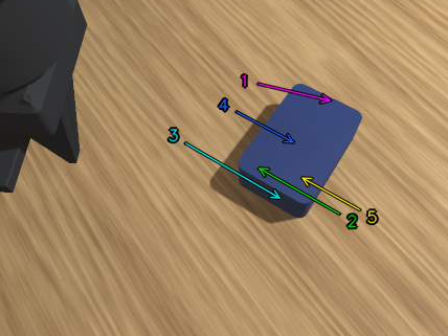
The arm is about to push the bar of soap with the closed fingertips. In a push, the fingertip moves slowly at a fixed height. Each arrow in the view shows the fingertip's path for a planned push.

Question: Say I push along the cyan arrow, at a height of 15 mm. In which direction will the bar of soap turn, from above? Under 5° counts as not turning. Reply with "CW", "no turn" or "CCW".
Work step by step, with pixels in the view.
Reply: The push goes from [185, 143] to [279, 197].
In the view, it goes mostly right.
The center of mass is at [299, 148].
The push's line passes below the center of mass.
Pushing right, below the center of mass, turns it counterclockwise.
Answer: CCW
